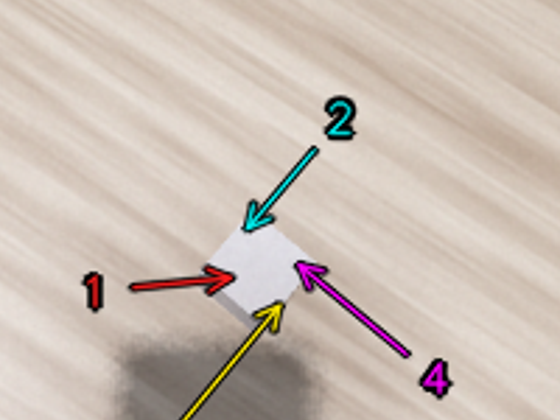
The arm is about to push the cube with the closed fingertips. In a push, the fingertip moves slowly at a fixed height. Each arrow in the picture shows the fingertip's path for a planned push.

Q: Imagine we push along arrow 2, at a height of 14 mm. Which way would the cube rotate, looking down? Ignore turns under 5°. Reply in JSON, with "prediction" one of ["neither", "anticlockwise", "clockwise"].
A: {"prediction": "anticlockwise"}
